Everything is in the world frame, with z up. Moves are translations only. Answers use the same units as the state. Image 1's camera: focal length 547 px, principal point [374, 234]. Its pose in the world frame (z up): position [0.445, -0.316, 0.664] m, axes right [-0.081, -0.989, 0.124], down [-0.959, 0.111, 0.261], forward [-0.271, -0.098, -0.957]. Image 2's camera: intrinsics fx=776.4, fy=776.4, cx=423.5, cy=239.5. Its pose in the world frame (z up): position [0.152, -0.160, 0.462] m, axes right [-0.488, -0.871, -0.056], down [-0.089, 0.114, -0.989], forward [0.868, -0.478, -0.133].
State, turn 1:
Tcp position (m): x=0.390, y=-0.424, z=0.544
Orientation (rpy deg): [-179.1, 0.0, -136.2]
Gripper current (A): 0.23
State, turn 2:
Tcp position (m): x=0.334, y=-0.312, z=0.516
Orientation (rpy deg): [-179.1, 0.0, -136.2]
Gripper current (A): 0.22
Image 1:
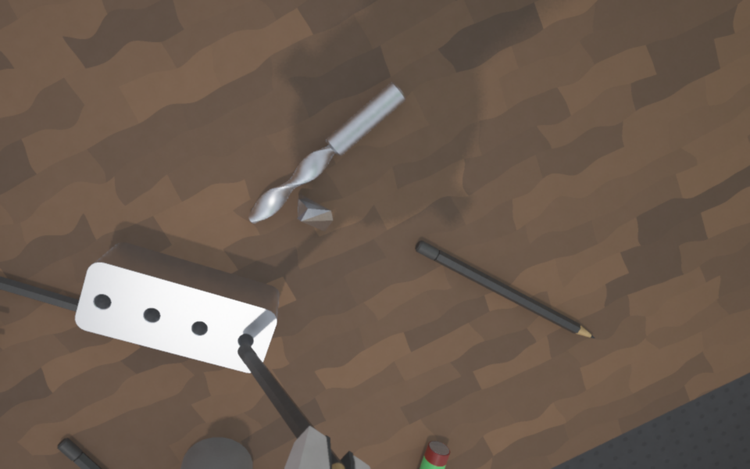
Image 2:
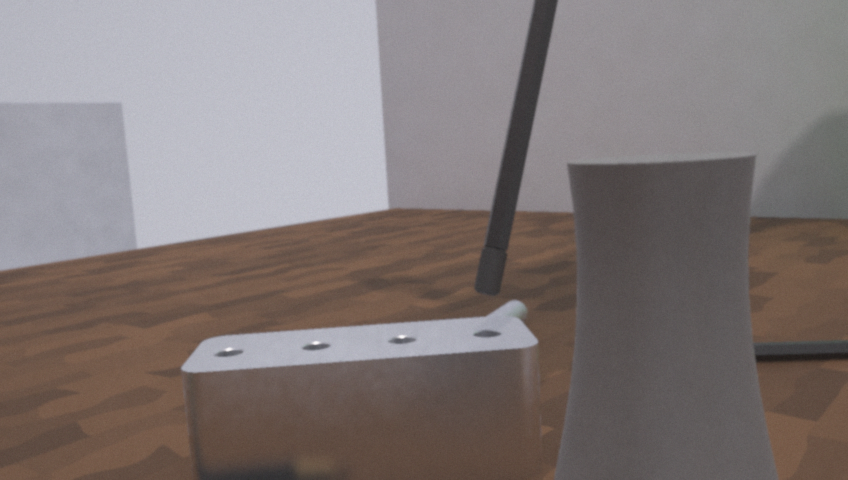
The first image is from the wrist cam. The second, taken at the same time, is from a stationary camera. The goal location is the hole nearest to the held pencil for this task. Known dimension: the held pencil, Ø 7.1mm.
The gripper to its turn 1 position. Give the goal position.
x=0.390, y=-0.424, z=0.544
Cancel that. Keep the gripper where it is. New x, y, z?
x=0.334, y=-0.312, z=0.516
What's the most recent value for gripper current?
0.22 A
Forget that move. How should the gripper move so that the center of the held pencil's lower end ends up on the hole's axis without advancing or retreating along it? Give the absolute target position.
x=0.334, y=-0.312, z=0.516
